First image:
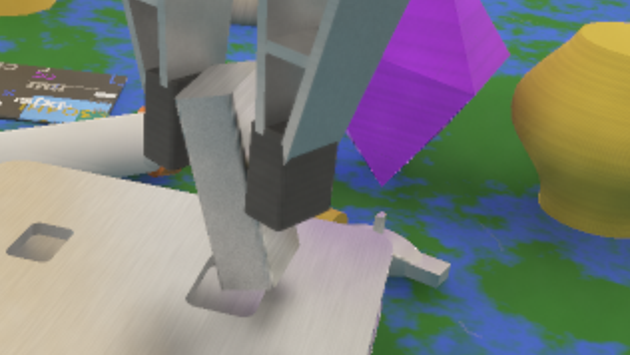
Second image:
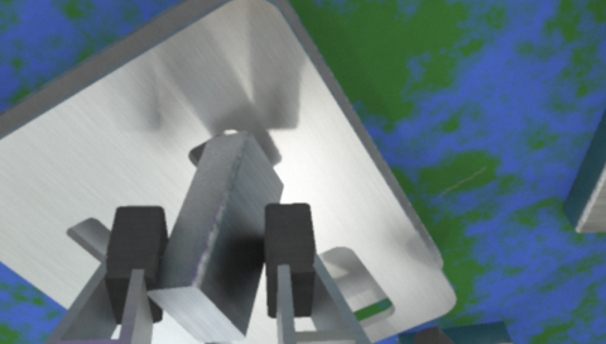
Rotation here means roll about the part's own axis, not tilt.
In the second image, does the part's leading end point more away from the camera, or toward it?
Away
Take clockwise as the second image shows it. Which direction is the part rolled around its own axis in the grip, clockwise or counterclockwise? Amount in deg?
Counterclockwise, 28 degrees
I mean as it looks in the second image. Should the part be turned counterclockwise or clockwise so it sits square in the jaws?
Clockwise
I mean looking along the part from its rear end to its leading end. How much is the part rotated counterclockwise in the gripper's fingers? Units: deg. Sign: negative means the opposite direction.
28
